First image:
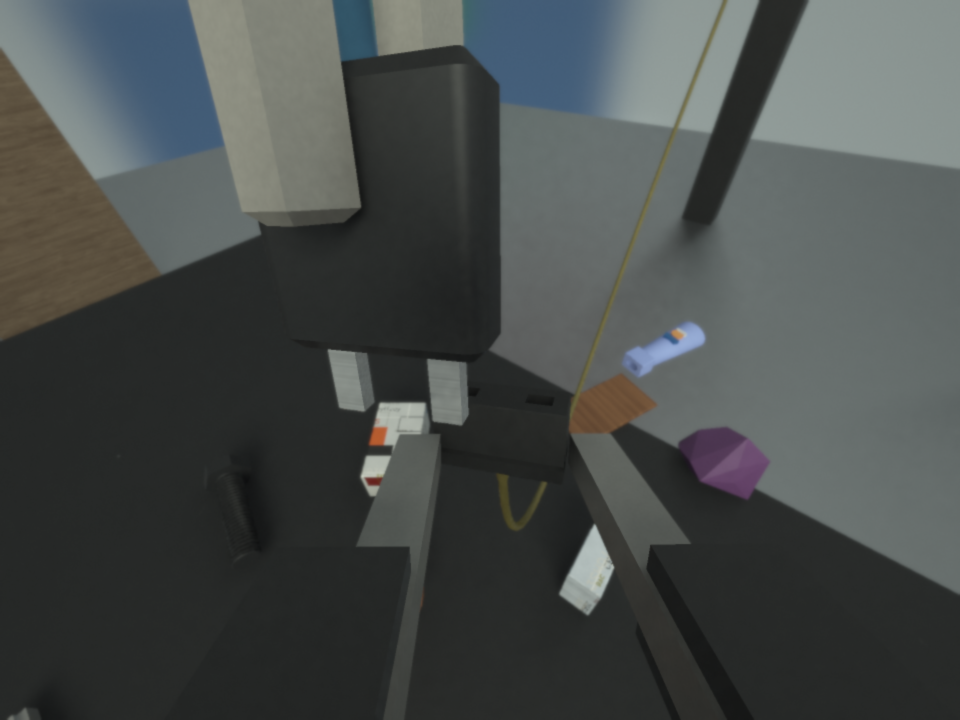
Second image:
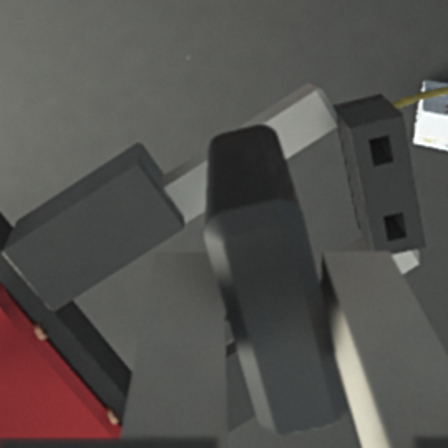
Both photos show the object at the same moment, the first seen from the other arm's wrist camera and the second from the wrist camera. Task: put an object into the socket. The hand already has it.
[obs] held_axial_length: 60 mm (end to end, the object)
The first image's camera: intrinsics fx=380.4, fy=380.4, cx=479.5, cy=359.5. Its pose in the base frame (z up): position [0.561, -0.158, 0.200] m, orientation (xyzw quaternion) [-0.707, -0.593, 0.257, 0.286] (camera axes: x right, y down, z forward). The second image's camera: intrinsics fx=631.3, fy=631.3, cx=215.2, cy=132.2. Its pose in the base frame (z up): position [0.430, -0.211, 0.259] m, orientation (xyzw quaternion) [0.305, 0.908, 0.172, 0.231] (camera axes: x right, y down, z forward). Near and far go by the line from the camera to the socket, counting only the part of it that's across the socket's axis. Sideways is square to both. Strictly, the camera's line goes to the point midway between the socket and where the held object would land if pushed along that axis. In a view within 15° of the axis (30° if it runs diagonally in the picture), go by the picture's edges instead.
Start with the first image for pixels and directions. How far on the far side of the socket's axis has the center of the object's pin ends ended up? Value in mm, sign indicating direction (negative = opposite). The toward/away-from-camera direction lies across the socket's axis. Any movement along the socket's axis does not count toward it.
-25
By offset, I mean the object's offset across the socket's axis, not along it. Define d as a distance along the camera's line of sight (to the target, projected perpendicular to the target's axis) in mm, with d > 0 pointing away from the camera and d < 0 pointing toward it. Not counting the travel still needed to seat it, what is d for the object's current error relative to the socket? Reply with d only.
-25
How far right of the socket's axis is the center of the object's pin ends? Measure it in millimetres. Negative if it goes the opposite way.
-25
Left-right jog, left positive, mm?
-25 mm
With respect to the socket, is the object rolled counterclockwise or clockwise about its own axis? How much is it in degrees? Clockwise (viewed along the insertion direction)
counterclockwise, 0.4 deg
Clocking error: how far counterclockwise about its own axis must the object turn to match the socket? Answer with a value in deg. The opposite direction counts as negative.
-0.4
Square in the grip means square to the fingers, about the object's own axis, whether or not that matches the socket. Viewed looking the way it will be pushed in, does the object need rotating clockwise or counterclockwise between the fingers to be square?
clockwise
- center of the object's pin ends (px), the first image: [402, 413]
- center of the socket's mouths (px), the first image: [502, 395]
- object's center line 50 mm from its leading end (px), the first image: [368, 144]
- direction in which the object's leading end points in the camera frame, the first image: [0.03, 0.92, 0.40]
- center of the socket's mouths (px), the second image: [388, 189]
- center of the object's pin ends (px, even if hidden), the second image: [257, 186]
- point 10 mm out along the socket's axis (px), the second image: [399, 205]
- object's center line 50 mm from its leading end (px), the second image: [275, 300]
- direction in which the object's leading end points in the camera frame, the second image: [0.00, -0.29, 0.96]
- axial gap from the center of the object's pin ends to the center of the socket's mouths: 11 mm
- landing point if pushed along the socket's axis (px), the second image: [254, 170]
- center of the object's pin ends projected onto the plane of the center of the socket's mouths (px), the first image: [407, 456]
